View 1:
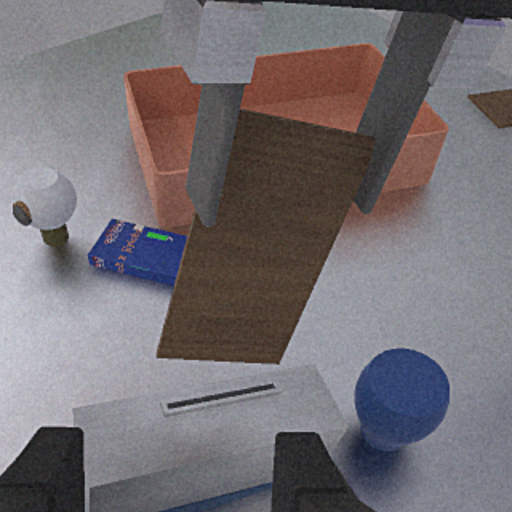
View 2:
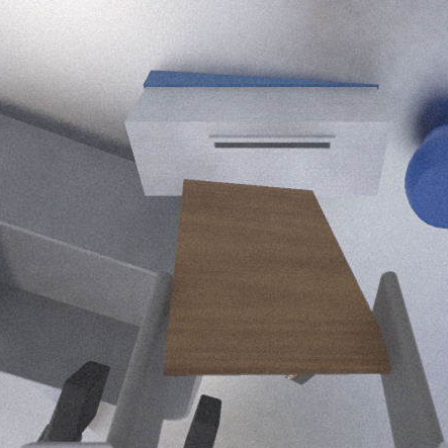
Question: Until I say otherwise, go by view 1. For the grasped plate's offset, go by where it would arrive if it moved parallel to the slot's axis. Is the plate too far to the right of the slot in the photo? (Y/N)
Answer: N

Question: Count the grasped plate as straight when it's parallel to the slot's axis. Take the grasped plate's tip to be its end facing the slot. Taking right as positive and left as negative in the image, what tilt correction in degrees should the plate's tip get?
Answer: 3°

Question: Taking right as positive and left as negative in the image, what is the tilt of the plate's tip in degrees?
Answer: -3°

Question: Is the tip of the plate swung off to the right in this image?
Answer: No.

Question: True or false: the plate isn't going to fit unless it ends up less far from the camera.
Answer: False

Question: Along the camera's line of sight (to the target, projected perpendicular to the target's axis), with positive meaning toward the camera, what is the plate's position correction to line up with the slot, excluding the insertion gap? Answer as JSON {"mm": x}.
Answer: {"mm": -6}

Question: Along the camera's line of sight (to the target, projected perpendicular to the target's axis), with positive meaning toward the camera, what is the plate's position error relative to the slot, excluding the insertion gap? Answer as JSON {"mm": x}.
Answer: {"mm": 6}

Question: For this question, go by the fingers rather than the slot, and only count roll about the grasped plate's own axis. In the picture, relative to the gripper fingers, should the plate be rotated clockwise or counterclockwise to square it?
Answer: It should be rotated counterclockwise.

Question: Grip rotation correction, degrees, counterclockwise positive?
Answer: +9°

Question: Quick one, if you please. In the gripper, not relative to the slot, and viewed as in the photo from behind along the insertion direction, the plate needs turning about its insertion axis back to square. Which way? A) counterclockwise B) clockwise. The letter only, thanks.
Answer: A

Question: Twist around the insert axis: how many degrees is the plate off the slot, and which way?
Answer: 9°, clockwise

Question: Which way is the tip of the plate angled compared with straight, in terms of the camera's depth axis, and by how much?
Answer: Toward the camera, 11°
